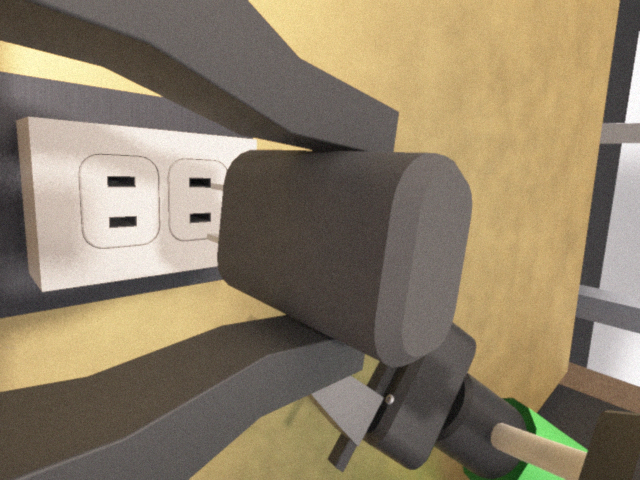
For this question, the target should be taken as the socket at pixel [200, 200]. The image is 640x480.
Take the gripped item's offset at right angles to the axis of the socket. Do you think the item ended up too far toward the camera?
Yes

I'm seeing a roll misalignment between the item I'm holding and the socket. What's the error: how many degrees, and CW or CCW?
5° CW

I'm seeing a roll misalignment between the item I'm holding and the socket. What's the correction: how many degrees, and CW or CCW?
5° CCW
